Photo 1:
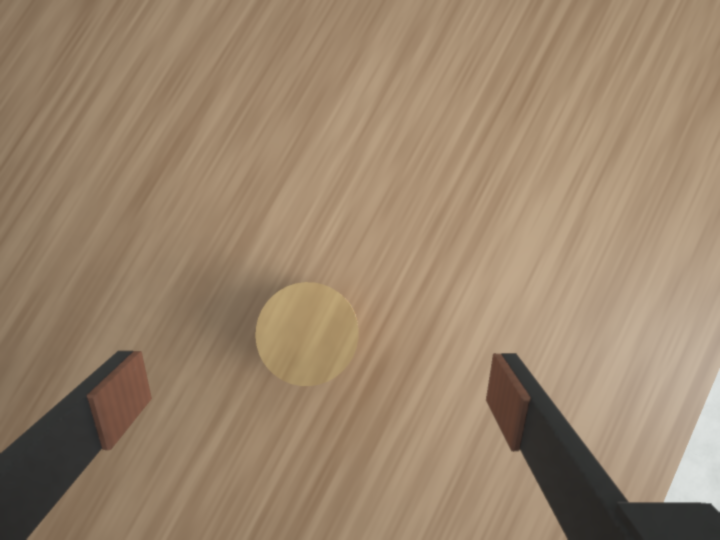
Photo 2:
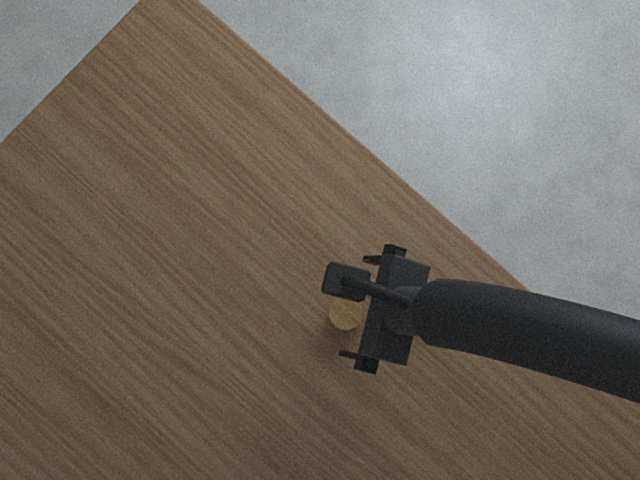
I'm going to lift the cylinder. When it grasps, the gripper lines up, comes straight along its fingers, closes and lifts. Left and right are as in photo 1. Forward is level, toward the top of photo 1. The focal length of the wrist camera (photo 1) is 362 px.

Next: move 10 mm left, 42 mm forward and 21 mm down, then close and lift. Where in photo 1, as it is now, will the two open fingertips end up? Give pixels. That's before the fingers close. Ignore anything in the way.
(159, 240) and (434, 243)

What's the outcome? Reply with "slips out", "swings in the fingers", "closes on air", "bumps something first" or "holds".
closes on air

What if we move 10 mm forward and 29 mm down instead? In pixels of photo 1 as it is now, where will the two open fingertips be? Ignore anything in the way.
(194, 330) and (458, 332)

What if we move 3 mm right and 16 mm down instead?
(184, 365) and (478, 367)
